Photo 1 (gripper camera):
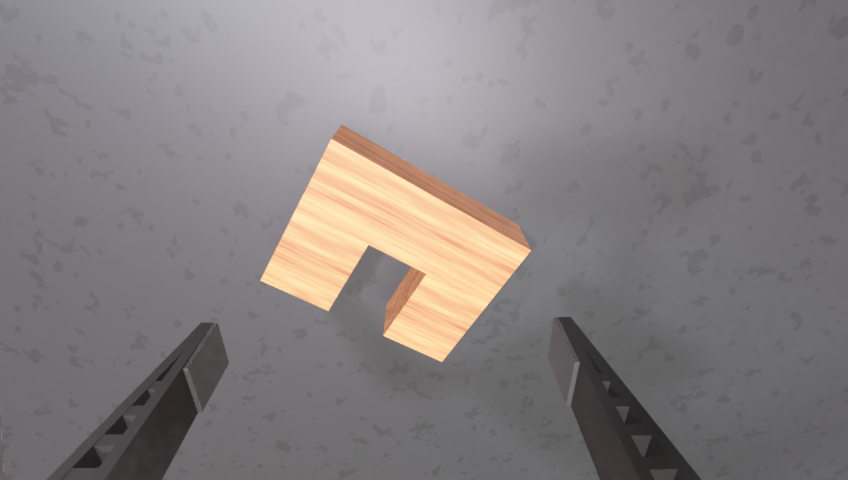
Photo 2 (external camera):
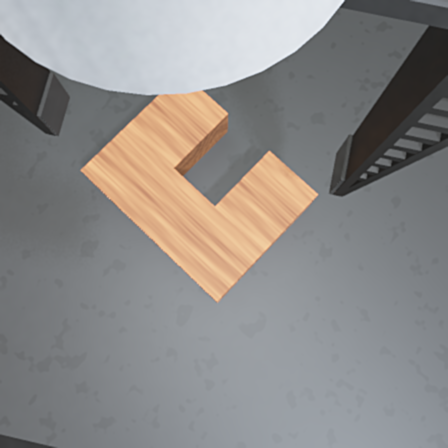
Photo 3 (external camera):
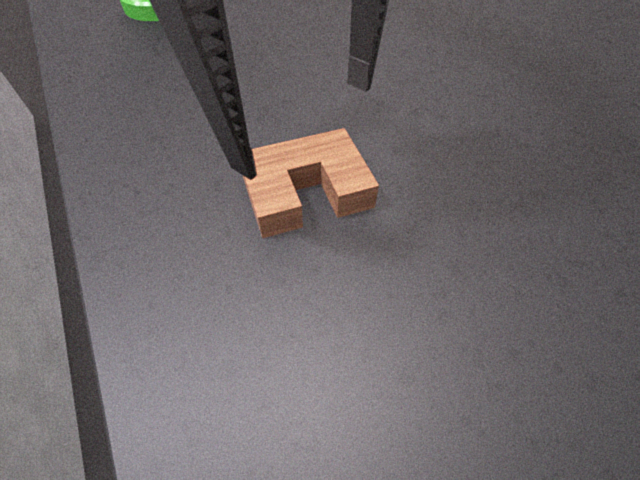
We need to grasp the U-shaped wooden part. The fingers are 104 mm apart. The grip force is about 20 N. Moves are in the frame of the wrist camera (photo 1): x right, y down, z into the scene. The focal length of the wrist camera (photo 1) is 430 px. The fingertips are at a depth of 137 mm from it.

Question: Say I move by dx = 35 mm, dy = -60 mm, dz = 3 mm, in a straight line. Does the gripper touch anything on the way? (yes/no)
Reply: no

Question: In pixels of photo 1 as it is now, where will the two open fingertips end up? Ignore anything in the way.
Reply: (335, 155) and (652, 151)
